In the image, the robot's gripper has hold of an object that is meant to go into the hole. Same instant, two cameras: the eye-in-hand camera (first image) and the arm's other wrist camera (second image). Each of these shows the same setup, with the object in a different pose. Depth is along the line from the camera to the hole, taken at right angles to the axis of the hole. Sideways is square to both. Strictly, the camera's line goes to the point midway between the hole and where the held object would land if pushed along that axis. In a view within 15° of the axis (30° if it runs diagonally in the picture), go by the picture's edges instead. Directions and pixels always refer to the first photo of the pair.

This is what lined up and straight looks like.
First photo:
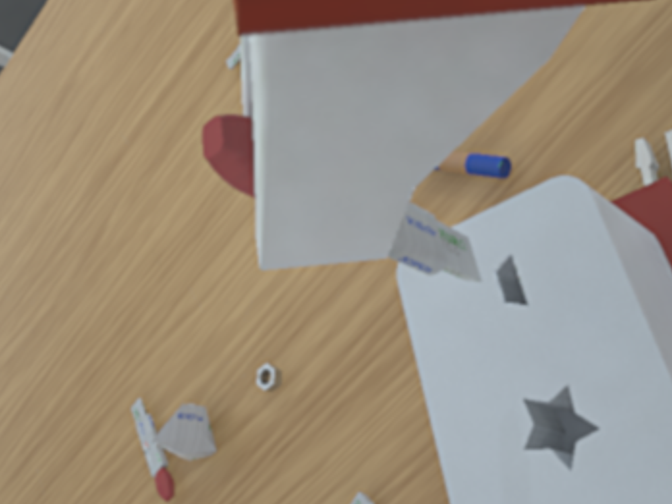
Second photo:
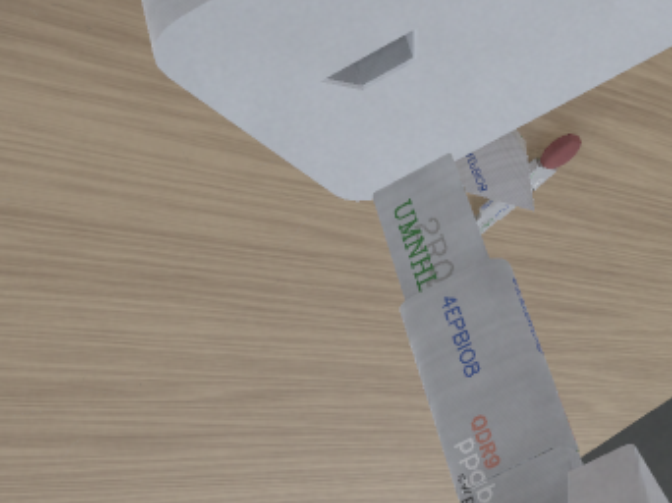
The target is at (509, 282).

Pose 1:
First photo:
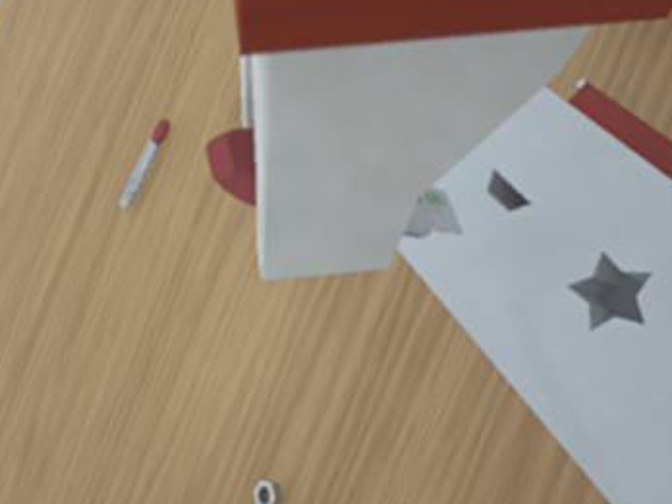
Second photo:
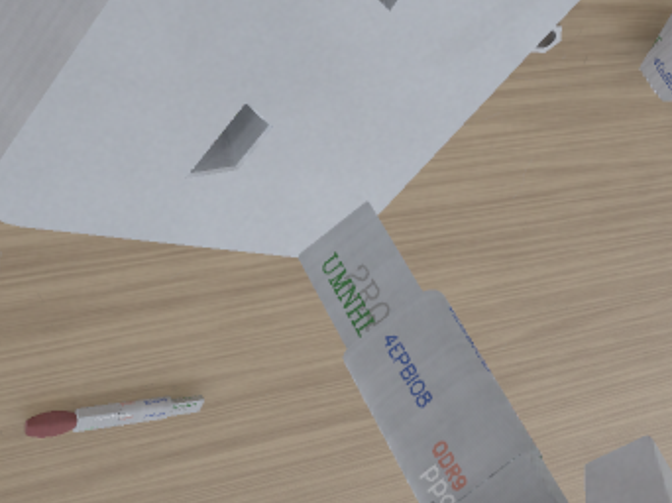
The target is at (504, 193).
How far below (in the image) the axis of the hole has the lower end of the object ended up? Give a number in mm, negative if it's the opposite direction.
9.8
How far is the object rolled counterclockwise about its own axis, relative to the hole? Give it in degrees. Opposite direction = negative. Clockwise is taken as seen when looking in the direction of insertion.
-23
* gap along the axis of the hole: 11.7 mm

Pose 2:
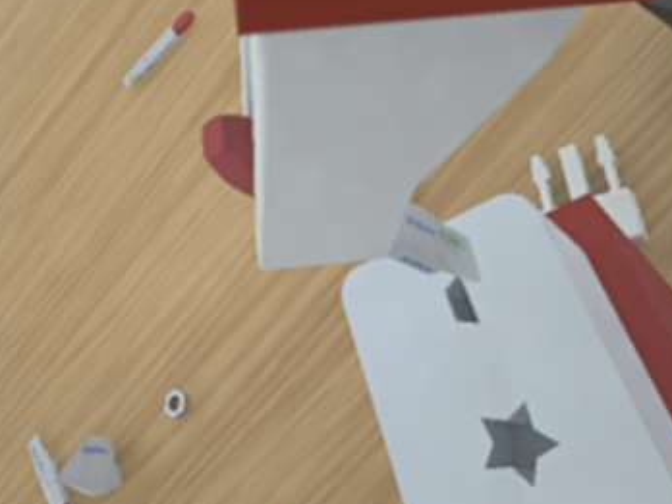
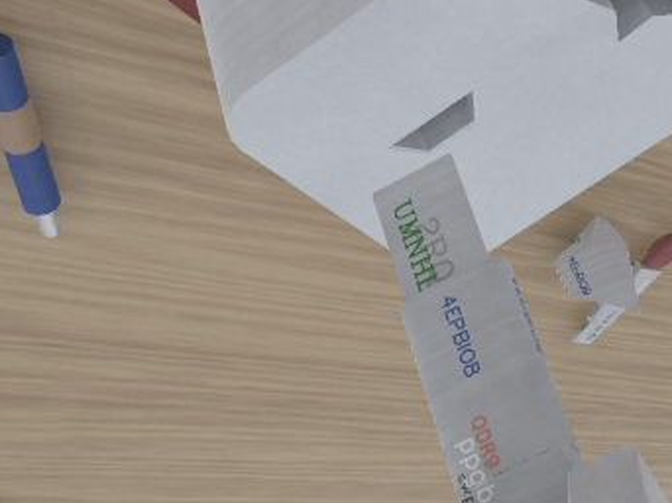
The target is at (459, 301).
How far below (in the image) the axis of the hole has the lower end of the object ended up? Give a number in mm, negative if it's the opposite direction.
-8.0
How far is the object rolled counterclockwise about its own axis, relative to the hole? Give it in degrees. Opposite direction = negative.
-5
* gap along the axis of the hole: 11.8 mm

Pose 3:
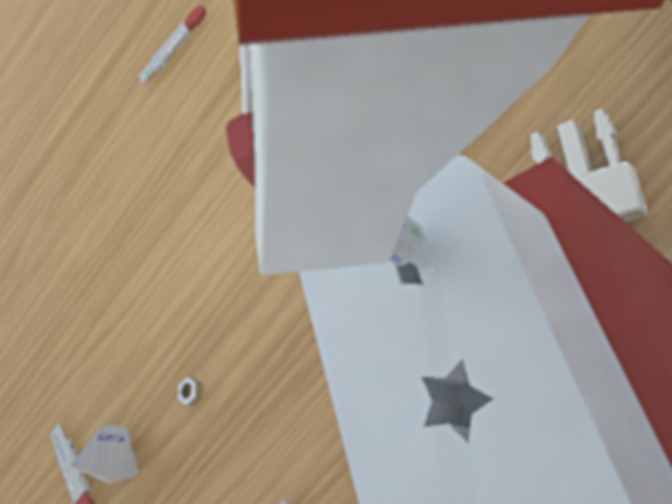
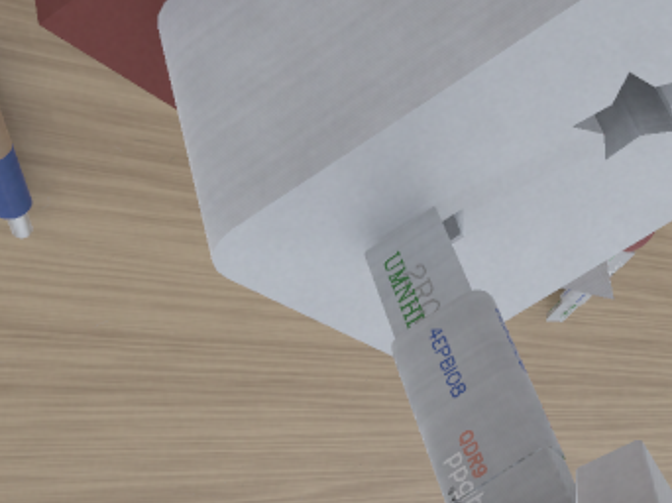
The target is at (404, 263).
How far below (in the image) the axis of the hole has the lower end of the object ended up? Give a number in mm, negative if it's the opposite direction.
-4.2
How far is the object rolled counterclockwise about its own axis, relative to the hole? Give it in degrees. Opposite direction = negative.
-4
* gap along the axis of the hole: 0.7 mm

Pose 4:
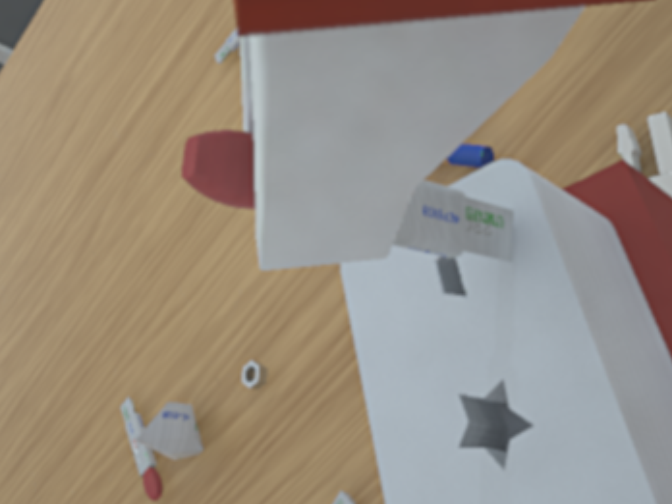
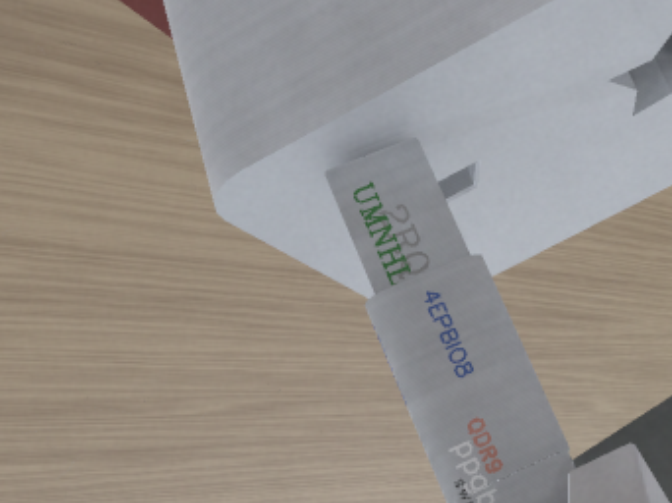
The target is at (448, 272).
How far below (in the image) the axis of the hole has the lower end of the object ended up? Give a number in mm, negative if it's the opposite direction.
-11.5
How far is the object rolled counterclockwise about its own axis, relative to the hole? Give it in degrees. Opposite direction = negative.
-23
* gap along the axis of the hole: 0.7 mm
